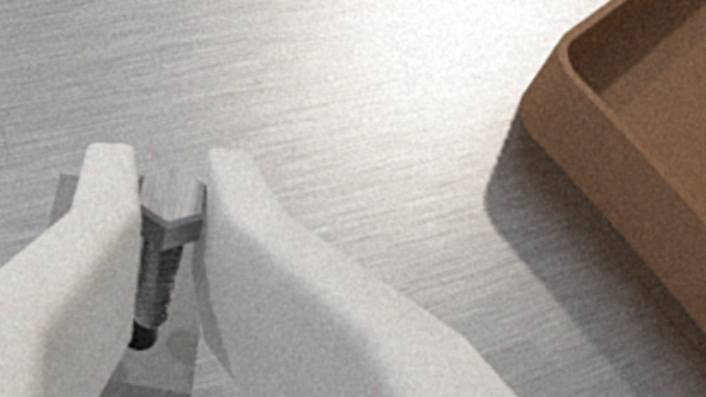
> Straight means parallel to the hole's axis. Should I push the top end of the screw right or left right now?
Right
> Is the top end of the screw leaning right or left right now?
Left
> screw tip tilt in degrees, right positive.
2
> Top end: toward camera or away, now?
away
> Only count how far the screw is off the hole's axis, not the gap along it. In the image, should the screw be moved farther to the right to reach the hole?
No
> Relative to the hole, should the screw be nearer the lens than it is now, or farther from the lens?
Nearer
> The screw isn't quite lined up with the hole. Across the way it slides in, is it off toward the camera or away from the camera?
away
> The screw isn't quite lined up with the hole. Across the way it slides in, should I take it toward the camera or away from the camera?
toward
